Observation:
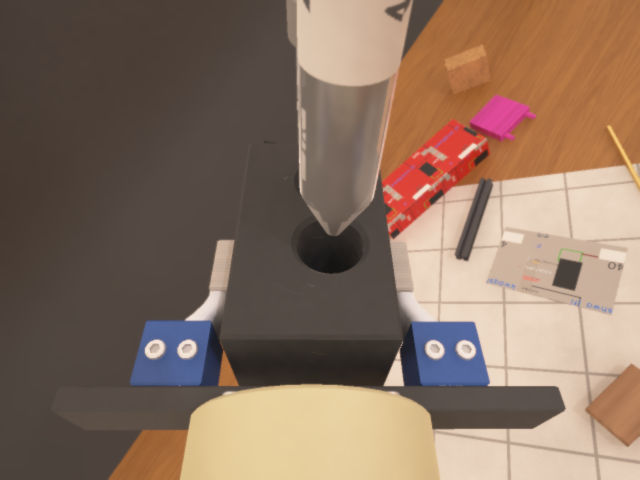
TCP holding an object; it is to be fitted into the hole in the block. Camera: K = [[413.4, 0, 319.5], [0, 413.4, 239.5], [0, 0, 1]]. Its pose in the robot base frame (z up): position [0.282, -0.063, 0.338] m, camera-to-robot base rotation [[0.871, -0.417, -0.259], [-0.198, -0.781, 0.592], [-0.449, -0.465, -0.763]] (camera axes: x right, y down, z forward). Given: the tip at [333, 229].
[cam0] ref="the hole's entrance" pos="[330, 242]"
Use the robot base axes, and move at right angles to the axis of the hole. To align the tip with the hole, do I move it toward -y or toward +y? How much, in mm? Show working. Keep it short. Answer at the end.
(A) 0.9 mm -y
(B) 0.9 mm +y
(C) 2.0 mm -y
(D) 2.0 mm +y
Move to the right ≈ -0.6 mm, along [0.85, -0.27, -0.46]
Move further from the camera ≈ -1.1 mm, along [0.23, 0.96, -0.13]
y: -0.6 × -0.27 + -1.1 × 0.96 = -0.9 mm
Final answer: A

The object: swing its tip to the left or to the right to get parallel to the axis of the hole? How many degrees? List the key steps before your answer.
Tip at [333, 229]
50 mm back along its center line: [349, 54]
If it were straight, that would be at [345, 53]
The difference has a component of 3.3 px to the right
At about 5.63 px/mm, that's 3.3 / 5.63 = 0.6 mm
Its tail end leans asin(0.6 / 50) = 1° that way, so its tip points to the left
Final answer: 1° right

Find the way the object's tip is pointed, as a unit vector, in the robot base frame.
[-0.48, 0.01, -0.88]

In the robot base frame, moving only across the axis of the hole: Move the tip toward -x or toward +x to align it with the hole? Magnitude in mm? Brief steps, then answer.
Move to the right ≈ -0.6 mm, along [0.85, -0.27, -0.46]
Move further from the camera ≈ -1.1 mm, along [0.23, 0.96, -0.13]
x: -0.6 × 0.85 + -1.1 × 0.23 = -0.8 mm
Final answer: 0.8 mm -x

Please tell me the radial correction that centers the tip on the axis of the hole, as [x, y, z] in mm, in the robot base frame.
[-0.8, -0.9, 0.4]

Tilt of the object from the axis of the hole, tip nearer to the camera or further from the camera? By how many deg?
0°

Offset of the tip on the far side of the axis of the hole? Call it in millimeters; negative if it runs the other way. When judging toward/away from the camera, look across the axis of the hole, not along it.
1.1

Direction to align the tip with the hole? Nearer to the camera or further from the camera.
nearer

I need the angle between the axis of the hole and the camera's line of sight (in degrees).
37

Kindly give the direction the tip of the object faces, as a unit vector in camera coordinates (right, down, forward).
[-0.03, 0.60, 0.80]

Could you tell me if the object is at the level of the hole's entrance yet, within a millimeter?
no

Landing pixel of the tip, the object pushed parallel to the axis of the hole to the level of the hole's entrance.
[332, 239]
